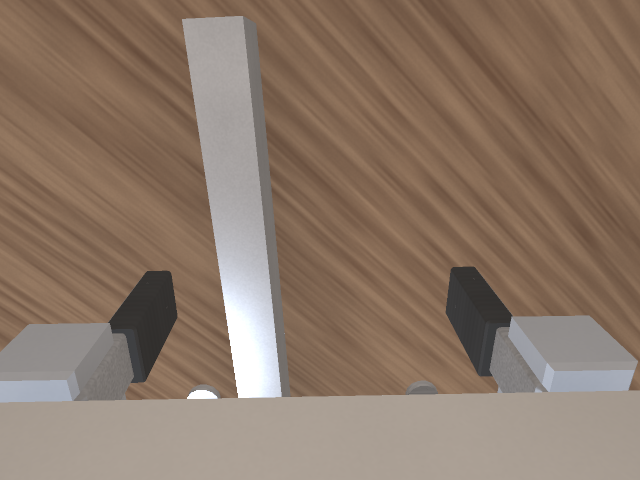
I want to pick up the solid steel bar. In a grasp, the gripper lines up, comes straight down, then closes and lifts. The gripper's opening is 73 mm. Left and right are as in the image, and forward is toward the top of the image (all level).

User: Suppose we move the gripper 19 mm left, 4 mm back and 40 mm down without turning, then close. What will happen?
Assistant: It's held firmly, and lifts cleanly.

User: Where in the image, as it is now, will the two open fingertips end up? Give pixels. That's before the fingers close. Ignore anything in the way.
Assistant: (153, 249) and (360, 246)

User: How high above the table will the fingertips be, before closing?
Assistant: 18 mm

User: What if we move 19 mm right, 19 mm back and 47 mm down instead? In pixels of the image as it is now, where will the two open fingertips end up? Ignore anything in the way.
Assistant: (264, 276) and (455, 273)

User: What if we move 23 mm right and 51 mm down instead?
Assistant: (275, 226) and (470, 224)
